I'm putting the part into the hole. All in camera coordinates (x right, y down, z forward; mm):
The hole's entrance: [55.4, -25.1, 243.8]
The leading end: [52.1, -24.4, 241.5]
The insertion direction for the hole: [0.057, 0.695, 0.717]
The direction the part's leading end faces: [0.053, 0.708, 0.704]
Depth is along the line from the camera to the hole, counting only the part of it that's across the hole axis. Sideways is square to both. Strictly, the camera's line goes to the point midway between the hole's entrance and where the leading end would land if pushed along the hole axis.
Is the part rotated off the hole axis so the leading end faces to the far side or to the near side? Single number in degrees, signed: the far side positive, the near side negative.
-1.1
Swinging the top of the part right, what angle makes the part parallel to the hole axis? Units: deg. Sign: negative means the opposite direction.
0.0
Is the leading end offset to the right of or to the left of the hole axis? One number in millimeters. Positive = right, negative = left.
-3
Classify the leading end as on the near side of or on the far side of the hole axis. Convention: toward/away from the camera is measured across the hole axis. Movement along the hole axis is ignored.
Near side
